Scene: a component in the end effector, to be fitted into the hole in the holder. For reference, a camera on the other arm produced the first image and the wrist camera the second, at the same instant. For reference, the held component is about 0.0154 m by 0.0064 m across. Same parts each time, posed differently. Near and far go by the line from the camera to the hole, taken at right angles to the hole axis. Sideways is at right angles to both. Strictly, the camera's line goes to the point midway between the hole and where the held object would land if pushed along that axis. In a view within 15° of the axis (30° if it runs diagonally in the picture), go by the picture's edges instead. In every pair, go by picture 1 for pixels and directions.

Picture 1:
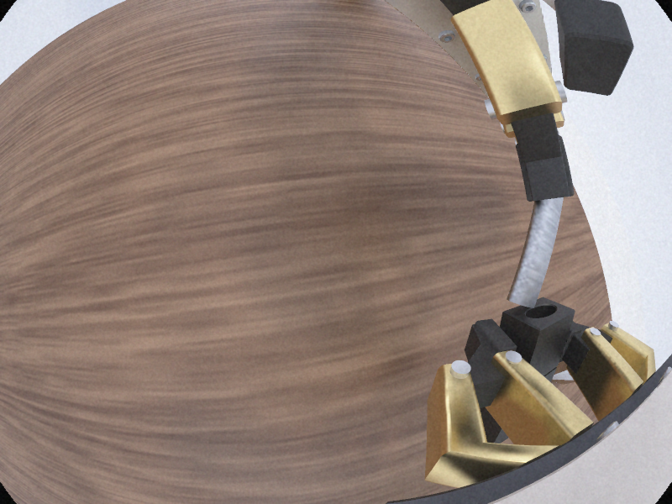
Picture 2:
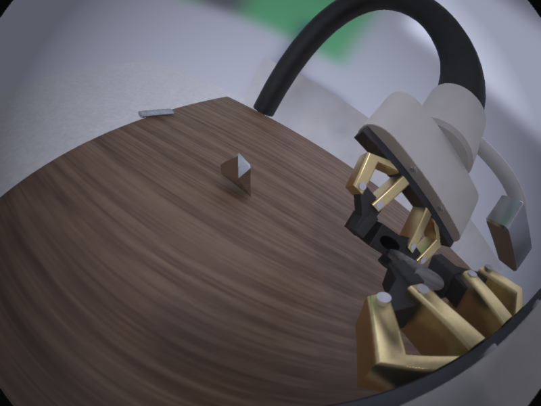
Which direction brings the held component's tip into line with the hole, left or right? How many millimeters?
right, 7.1 mm

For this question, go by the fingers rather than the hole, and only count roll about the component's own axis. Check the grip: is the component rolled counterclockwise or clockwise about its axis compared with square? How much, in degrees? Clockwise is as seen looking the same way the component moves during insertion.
clockwise, 27.0°

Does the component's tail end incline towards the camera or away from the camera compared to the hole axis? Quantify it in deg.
away, 15.9°
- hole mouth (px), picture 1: (542, 310)

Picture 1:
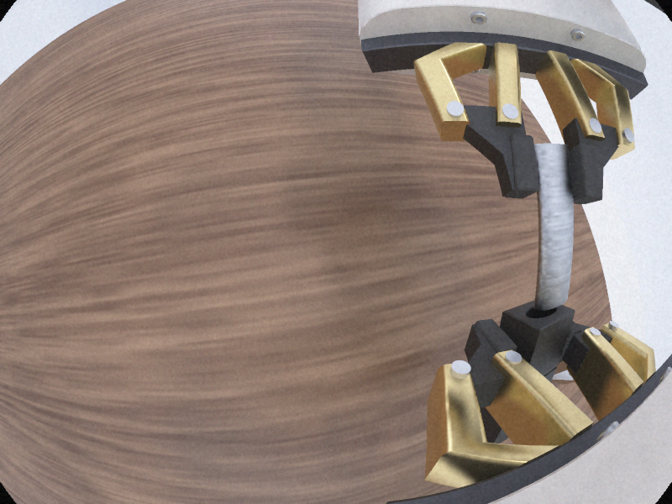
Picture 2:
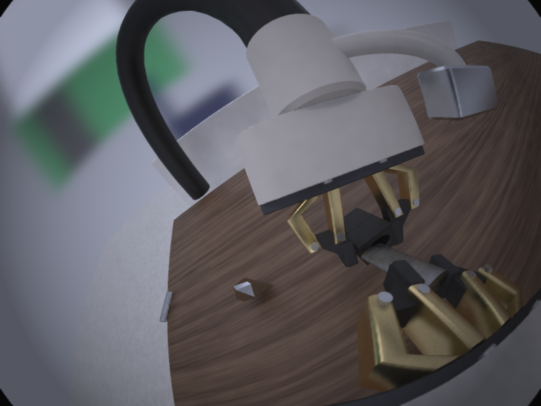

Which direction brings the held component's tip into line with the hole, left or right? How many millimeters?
left, 2.5 mm

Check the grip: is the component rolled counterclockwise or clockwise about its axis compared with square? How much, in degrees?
counterclockwise, 21.5°

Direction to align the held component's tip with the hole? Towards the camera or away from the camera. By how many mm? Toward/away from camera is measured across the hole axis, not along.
towards, 5.0 mm

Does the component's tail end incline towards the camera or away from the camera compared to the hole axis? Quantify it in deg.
towards, 7.8°
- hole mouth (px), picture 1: (542, 310)

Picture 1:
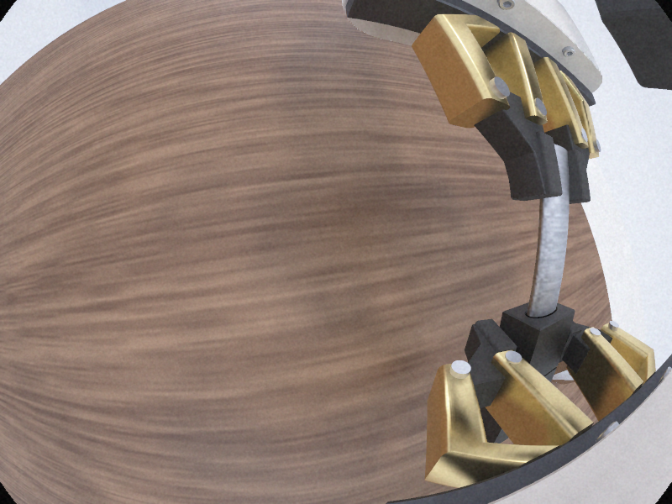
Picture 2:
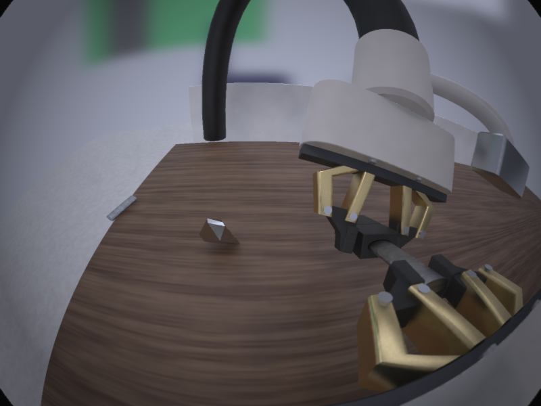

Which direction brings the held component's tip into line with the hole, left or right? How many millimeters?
0.0 mm

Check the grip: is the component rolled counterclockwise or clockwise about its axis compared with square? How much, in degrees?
0.0°

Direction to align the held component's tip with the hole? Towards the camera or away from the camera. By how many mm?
0.0 mm

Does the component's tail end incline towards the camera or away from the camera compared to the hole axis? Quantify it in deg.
0.0°
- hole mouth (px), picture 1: (542, 310)

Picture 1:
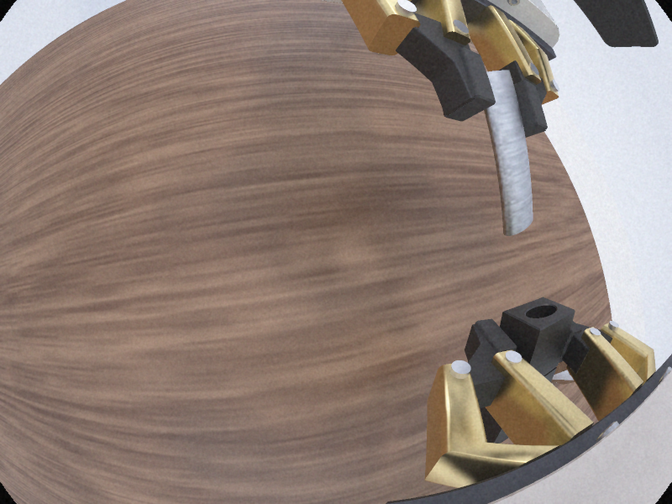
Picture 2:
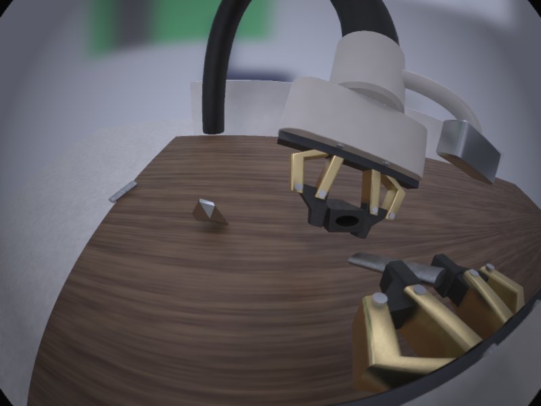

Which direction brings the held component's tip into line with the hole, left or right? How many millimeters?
right, 11.6 mm

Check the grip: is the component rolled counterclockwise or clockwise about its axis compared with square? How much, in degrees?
counterclockwise, 2.1°

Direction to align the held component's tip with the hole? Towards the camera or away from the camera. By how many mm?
towards, 8.0 mm

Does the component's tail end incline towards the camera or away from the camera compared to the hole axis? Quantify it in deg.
towards, 25.1°
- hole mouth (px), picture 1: (542, 310)

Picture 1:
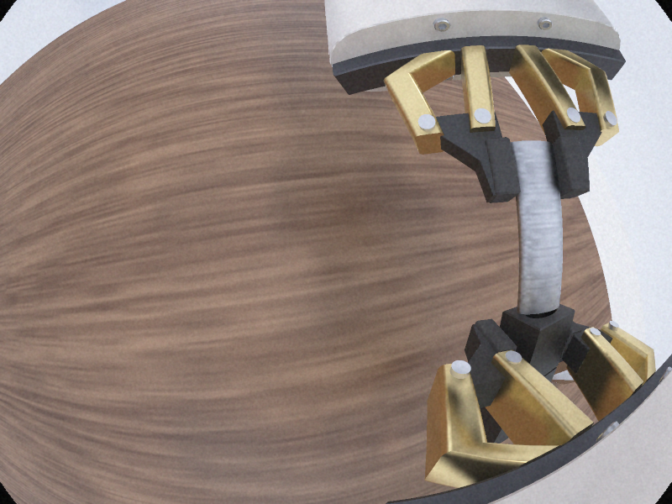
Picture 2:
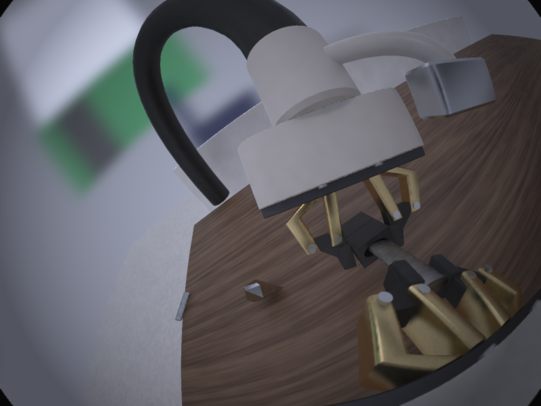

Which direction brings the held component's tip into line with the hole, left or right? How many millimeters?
right, 1.2 mm

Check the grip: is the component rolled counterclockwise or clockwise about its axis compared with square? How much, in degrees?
counterclockwise, 9.3°

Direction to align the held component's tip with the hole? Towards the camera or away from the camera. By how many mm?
away, 2.0 mm
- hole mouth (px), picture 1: (542, 310)
